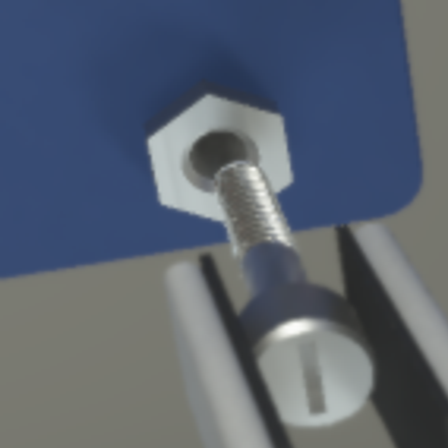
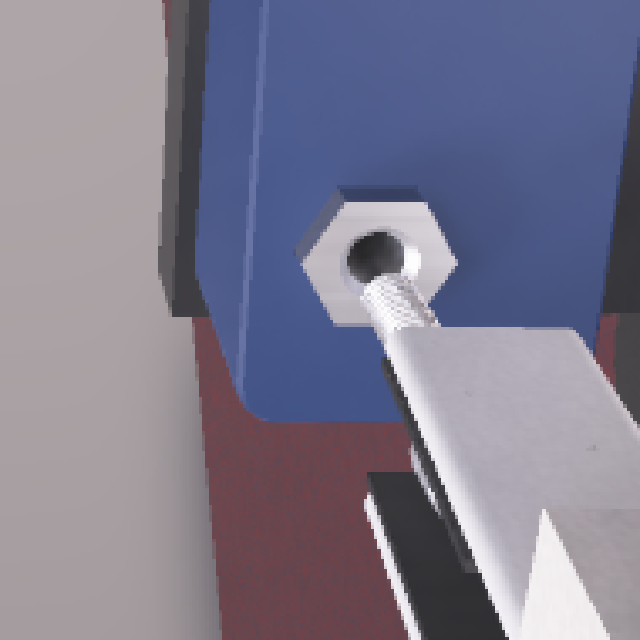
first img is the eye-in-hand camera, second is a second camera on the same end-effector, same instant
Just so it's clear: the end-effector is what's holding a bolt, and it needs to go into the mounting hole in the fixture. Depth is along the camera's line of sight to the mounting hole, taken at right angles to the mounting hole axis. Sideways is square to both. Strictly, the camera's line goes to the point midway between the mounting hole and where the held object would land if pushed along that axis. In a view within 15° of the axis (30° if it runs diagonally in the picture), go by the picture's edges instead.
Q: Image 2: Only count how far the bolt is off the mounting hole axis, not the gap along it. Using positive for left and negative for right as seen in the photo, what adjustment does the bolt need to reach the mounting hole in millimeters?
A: -0.9 mm

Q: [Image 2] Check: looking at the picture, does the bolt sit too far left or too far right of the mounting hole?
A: Too far left

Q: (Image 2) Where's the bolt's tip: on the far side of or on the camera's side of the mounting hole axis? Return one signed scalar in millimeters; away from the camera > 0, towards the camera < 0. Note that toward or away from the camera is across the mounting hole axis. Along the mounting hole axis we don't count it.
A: 0.9

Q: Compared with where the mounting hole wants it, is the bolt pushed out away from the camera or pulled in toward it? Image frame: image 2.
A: Pushed out
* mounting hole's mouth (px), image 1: (220, 160)
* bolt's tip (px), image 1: (240, 183)
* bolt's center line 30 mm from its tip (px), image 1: (310, 372)
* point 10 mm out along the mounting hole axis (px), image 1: (238, 211)
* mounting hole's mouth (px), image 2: (379, 264)
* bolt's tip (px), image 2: (388, 296)
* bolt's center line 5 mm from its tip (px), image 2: (403, 322)
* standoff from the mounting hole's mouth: 4.6 mm
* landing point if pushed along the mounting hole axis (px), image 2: (375, 275)
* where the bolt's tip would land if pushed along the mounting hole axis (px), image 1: (232, 160)
